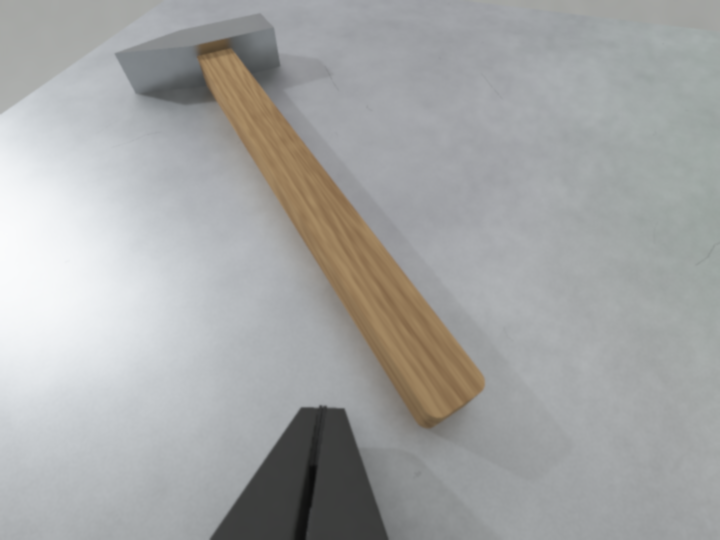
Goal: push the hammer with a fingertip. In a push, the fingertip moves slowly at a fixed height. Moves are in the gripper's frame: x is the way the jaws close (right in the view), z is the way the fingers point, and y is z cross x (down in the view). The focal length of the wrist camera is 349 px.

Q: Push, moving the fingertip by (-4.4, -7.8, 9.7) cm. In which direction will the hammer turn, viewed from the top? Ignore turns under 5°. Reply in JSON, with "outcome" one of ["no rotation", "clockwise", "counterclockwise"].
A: {"outcome": "no rotation"}

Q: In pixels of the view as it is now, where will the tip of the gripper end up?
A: (255, 157)
